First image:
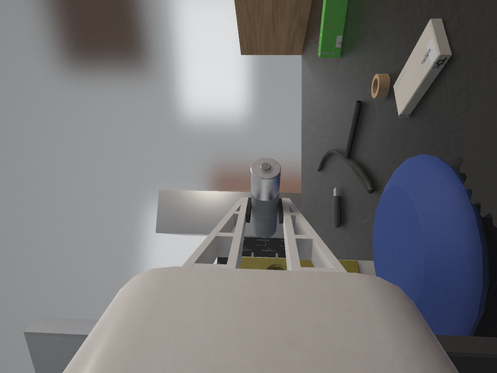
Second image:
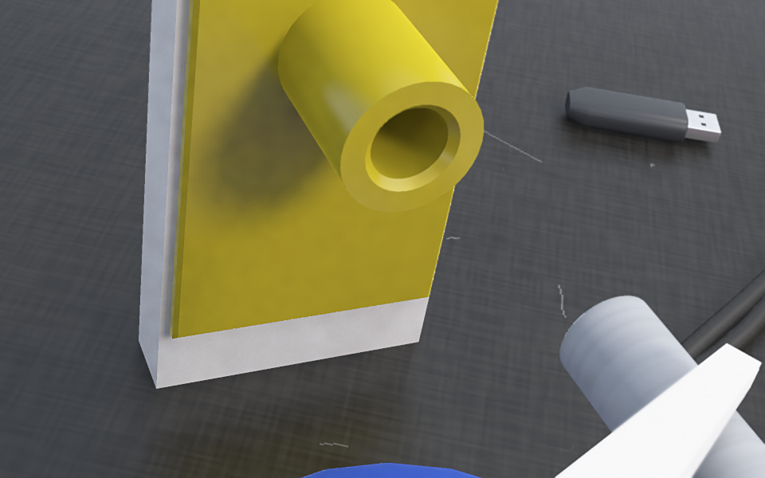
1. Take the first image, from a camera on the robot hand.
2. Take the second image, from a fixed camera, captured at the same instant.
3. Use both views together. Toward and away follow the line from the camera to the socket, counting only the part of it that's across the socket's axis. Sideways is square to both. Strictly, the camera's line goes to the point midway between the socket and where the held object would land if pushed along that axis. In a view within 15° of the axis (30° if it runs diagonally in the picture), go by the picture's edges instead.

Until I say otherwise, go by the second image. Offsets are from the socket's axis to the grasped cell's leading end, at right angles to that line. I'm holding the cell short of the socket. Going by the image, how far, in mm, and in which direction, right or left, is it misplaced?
7 mm, right

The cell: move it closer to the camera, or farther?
Farther

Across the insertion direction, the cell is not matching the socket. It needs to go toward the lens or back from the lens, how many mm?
Back from the lens, 8 mm.

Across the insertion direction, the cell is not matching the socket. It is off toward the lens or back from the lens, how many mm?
Toward the lens, 8 mm.
